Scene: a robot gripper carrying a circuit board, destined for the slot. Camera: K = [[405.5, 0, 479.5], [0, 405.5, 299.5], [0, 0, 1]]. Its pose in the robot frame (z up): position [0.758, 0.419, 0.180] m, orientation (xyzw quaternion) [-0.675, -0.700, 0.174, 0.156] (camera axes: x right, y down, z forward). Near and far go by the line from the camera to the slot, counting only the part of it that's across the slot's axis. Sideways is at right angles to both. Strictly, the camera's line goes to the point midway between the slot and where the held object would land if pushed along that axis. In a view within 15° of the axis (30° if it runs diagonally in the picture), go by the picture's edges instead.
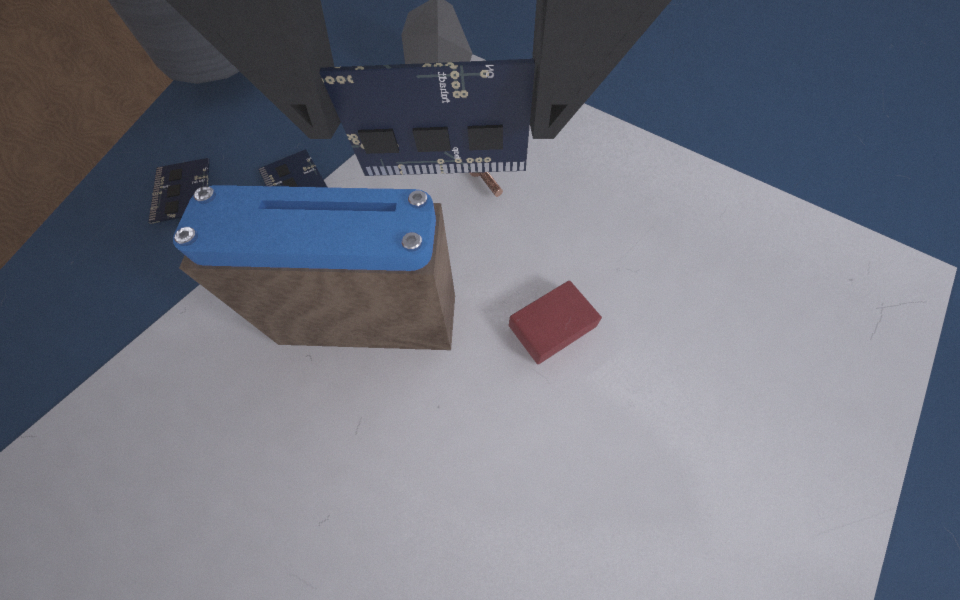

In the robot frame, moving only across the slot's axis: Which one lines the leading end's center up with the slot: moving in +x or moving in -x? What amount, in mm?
-x, 6.8 mm
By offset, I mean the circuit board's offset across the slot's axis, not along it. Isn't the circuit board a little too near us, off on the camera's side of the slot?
Yes
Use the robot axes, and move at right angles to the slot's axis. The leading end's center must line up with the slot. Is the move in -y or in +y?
-y
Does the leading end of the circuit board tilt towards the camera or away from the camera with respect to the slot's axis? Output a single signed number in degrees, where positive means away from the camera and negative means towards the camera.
+2
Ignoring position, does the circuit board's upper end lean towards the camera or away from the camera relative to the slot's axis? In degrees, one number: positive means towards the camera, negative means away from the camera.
+2
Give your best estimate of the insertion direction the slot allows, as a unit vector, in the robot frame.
[0.00, 0.00, -1.00]
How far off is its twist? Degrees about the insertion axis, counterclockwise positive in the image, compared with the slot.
+2
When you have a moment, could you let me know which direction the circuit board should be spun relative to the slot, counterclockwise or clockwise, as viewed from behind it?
Clockwise
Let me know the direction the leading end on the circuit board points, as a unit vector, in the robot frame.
[-0.06, 0.02, -1.00]
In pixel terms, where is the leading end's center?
(444, 171)
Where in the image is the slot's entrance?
(327, 205)
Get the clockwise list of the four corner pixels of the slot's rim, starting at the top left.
(261, 200), (396, 203), (395, 211), (258, 208)
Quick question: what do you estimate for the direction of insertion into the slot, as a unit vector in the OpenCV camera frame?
[0.02, 0.45, 0.89]
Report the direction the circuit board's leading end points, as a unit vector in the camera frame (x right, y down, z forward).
[0.04, 0.40, 0.91]
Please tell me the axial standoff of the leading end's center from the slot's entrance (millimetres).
24.6 mm
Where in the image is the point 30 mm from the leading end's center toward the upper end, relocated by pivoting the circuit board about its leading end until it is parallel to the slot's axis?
(432, 74)
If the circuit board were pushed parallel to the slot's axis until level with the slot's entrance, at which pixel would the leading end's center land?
(451, 223)
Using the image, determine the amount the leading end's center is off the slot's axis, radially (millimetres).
45.6 mm
